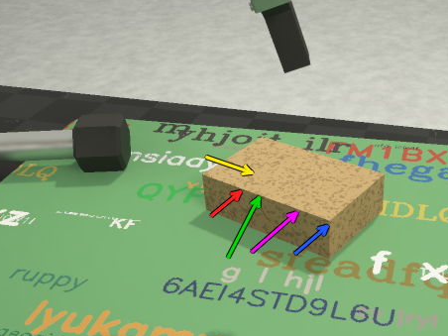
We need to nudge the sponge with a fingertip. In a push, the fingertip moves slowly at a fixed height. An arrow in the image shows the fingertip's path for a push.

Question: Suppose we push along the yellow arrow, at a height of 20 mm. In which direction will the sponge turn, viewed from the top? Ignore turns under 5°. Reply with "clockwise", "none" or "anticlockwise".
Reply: none
